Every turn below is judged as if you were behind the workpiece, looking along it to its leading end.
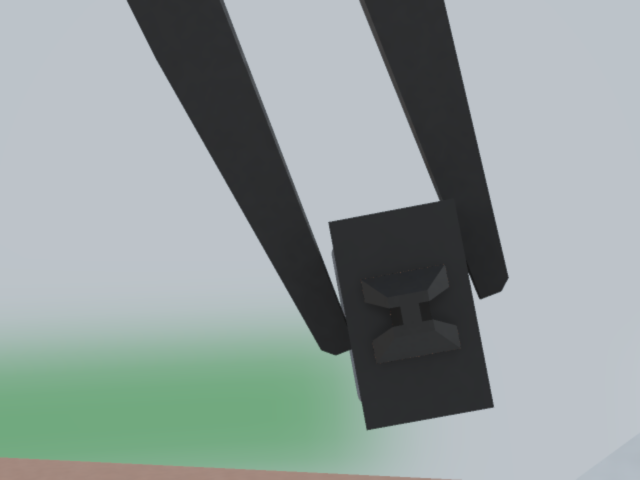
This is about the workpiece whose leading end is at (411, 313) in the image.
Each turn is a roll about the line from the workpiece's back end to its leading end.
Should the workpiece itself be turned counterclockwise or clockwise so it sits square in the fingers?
clockwise
